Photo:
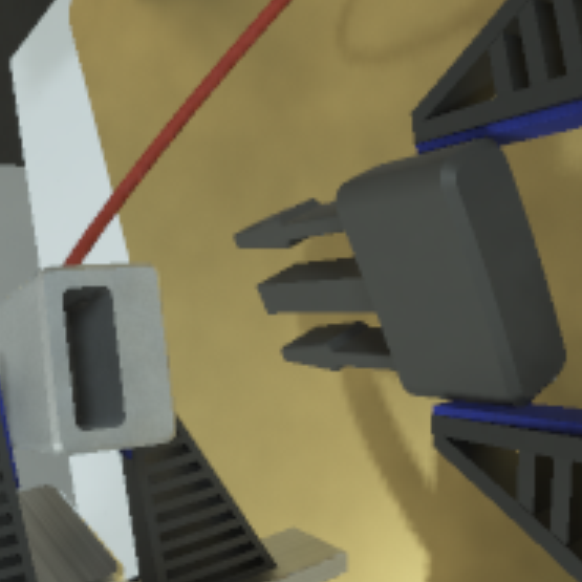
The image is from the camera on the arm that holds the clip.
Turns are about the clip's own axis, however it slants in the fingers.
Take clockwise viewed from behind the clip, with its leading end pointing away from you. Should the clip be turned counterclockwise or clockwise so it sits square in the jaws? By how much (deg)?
clockwise, 22°
